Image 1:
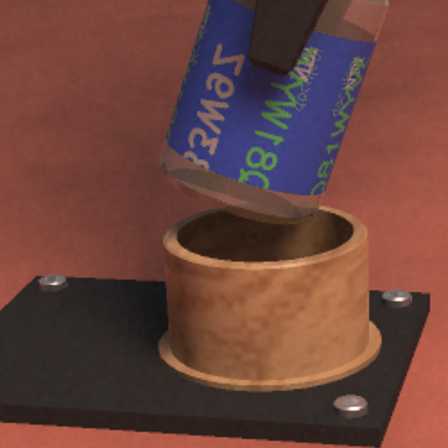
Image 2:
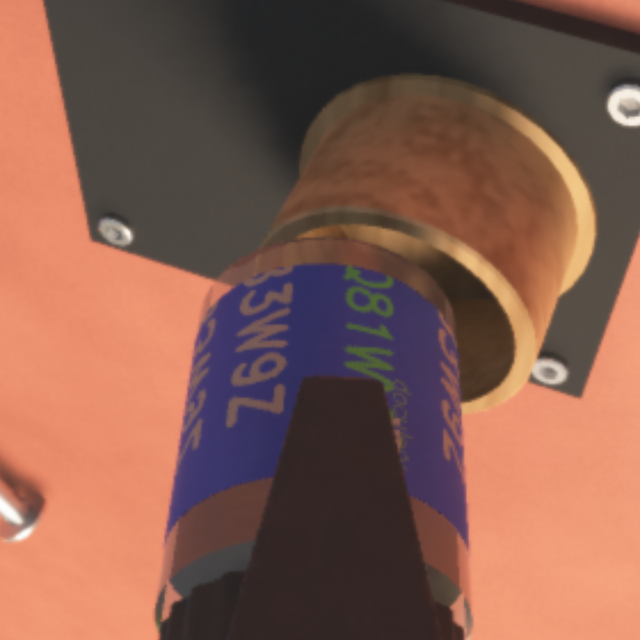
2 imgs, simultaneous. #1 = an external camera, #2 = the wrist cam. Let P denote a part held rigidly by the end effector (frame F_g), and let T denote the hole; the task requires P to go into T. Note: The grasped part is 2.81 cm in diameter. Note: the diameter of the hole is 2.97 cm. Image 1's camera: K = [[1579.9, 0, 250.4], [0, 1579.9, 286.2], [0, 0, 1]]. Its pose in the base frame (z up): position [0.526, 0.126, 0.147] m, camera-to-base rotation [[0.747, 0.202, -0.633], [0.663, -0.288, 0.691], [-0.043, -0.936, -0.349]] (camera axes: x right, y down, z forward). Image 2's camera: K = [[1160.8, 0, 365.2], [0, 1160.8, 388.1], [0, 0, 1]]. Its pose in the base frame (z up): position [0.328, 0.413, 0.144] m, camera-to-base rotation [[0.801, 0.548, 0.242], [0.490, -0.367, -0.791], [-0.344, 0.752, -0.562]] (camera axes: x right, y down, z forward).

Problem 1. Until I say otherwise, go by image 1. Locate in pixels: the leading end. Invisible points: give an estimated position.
[235, 195]

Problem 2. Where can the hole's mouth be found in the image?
[265, 232]

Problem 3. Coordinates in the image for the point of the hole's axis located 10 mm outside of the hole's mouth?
[262, 174]

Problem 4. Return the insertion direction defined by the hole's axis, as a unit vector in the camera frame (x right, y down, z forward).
[0.04, 0.94, 0.35]

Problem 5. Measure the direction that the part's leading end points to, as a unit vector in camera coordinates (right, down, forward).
[-0.30, 0.90, 0.30]

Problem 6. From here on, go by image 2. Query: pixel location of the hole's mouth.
[390, 322]

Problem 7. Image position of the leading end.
[328, 322]

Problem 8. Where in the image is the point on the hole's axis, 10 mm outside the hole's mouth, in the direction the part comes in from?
[359, 387]

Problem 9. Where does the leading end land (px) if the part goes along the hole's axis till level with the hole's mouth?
[344, 289]

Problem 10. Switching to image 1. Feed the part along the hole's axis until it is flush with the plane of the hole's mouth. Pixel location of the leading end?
[236, 225]

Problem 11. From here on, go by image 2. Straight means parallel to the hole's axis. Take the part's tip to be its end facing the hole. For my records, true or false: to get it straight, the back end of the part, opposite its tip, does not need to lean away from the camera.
False

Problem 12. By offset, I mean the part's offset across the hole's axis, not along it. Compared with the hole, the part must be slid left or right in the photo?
Right

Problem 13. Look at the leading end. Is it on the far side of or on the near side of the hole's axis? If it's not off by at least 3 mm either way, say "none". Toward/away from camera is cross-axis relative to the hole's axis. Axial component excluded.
none

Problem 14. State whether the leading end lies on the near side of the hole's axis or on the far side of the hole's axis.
near side

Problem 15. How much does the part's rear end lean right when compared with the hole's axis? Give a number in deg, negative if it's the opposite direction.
+17

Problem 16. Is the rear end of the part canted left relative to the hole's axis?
no
